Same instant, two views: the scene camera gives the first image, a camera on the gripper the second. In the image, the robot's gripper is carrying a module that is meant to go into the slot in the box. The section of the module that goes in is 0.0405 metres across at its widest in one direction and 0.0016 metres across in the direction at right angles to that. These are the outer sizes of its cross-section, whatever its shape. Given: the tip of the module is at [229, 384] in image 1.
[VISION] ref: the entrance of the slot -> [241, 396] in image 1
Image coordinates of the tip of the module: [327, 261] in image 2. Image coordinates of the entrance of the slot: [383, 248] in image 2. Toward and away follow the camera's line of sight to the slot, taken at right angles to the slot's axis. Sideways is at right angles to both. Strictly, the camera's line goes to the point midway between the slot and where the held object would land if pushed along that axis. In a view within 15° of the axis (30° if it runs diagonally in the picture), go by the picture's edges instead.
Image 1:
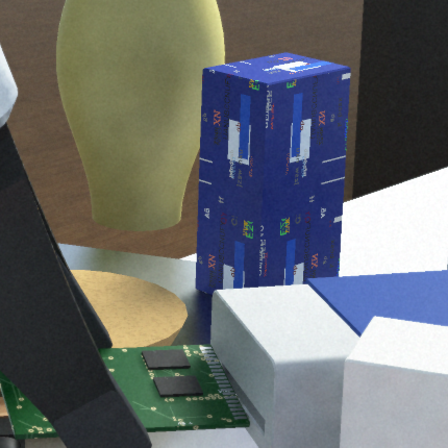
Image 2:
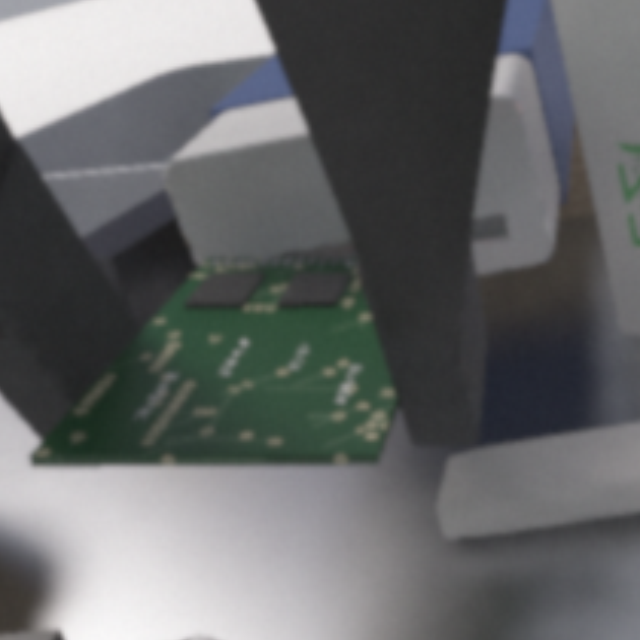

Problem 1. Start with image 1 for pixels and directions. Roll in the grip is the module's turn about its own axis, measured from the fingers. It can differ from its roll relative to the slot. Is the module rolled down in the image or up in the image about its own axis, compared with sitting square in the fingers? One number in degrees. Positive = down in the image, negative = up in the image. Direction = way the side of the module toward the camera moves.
0

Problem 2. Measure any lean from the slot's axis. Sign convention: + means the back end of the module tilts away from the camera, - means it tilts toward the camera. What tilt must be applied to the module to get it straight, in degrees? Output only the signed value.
+2

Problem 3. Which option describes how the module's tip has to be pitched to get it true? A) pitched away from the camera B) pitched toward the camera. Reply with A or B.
B

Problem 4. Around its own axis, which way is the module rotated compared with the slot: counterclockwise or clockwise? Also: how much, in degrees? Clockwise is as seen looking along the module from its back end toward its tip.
clockwise, 11 deg

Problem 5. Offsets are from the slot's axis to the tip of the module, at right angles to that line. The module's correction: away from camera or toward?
Toward the camera.

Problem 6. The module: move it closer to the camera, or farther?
Closer
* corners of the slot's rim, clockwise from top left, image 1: [220, 361], [264, 421], [263, 434], [219, 374]
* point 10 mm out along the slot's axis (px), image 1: [207, 399]
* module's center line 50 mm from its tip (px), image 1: [62, 391]
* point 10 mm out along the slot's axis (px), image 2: [373, 271]
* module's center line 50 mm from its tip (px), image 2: [244, 394]
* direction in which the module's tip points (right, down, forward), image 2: [-0.01, -0.43, 0.90]
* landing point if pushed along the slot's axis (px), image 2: [328, 260]
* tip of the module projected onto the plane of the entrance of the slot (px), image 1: [230, 384]
